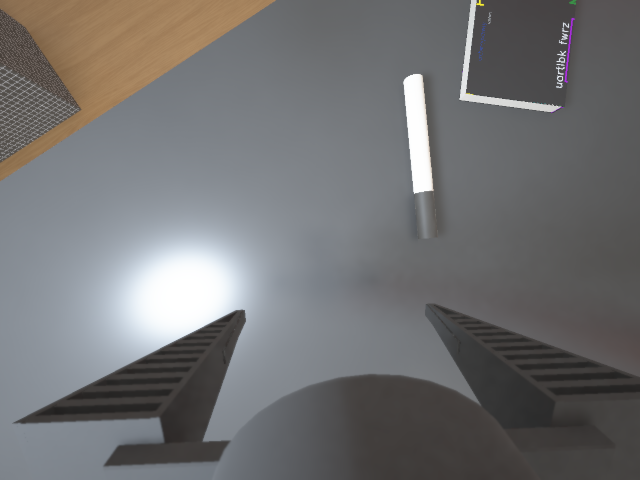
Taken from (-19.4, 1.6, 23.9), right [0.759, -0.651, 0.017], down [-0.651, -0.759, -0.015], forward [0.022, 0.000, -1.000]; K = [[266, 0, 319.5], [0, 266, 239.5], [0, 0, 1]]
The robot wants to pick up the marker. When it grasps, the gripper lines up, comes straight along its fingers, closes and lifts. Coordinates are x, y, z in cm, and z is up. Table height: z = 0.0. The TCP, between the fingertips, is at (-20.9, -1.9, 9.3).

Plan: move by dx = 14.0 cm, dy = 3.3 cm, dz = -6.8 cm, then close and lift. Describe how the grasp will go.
The fingers miss it, and close on air.

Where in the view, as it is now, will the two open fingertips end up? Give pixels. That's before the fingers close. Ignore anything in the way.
(374, 148) and (493, 145)

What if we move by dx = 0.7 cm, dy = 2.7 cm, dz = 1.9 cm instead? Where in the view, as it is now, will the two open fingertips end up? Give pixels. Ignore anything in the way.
(209, 272) and (415, 266)

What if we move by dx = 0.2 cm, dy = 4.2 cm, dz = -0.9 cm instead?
(204, 254) and (373, 249)
